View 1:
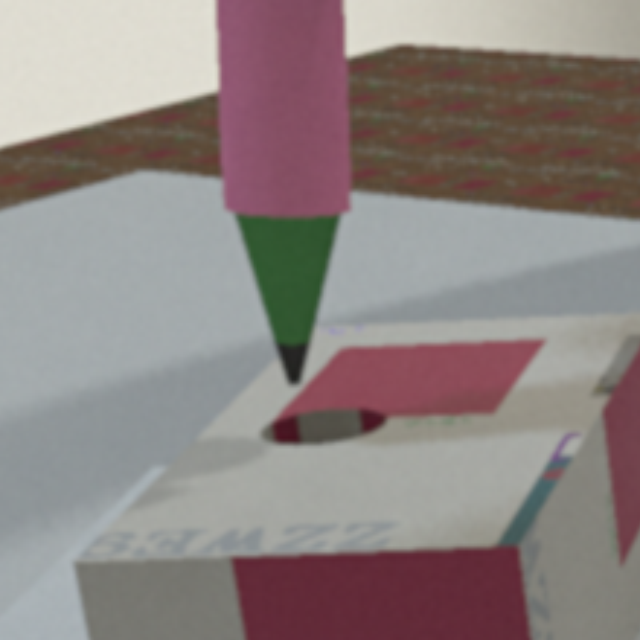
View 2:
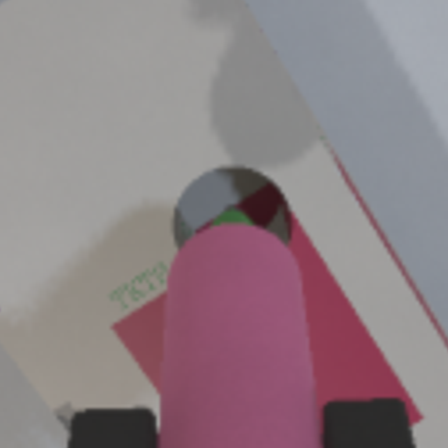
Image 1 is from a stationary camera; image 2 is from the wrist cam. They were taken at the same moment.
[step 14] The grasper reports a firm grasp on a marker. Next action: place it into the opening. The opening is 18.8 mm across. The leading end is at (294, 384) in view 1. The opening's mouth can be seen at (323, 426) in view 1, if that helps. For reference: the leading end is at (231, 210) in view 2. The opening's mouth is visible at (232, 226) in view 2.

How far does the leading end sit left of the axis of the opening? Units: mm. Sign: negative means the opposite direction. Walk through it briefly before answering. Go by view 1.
Leading end at (294, 384), opening at (323, 426)
Gap along the axis ≈ 7.8 mm
Pushed straight in, it lands at (302, 435)
Its miss has a component of 22.4 px left
Scale that way ≈ 6.87 px/mm
Offset = 22.4 / 6.87 = 3.3 mm
Answer: 3.3
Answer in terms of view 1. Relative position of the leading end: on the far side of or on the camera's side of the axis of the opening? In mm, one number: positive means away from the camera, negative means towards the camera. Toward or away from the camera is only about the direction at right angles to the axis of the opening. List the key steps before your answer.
View 1: leading end at (294, 384), opening at (323, 426)
View 2: leading end at (231, 210), opening at (232, 226)
Let g be the gap along the axis, d the offset away from view 1's camera, and s the offset to the right in view 1
s ≈ -3.3 mm
In view 1 it looks 6.6 mm out along the axis: 0.96 g + 0.27 d = 6.6
In view 2 it looks 0.0 mm across the axis (right is positive): 0.71 d - 0.7 s = 0.0
Solving: g = 7.8 mm, d = -3.3 mm
Answer: -3.3
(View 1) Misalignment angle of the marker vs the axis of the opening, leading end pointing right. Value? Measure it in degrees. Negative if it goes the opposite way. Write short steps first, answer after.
Leading end at (294, 384)
50 mm back along its center line: (281, 34)
If it were straight, that would be at (238, 39)
The difference has a component of 43.2 px right
At about 7.25 px/mm, that's 43.2 / 7.25 = 6.0 mm
Its rear end leans asin(6.0 / 50) = 7° that way, so its leading end points left
Answer: -7
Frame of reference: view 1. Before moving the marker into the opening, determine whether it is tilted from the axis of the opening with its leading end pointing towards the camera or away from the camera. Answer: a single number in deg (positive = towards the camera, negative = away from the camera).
5
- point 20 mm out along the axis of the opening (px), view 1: (303, 295)
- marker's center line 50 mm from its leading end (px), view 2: (237, 378)
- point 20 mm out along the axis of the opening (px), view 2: (236, 263)
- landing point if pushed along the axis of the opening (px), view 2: (230, 197)
